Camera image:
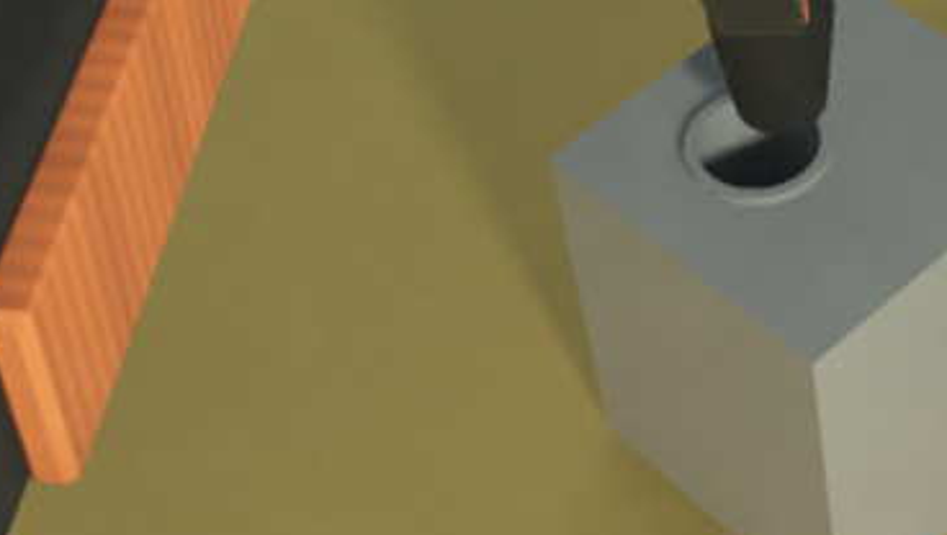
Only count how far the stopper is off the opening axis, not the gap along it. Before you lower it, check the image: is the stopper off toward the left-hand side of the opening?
No

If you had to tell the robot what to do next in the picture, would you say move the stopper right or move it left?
I'd say move it left.

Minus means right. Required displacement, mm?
3.7 mm
